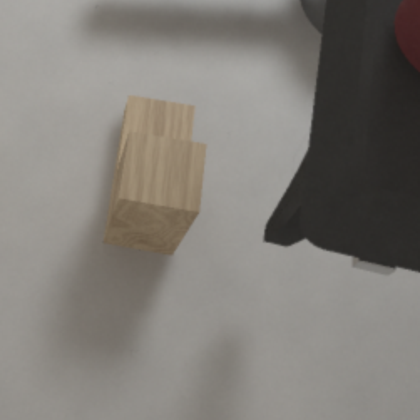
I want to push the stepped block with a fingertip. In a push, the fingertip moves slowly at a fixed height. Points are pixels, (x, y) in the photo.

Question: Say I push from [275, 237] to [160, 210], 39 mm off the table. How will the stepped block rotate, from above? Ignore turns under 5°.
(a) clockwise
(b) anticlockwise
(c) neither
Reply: a

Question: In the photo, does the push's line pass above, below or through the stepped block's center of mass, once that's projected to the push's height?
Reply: Below it

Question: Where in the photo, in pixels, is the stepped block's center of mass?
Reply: [152, 180]

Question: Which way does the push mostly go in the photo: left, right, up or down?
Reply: left
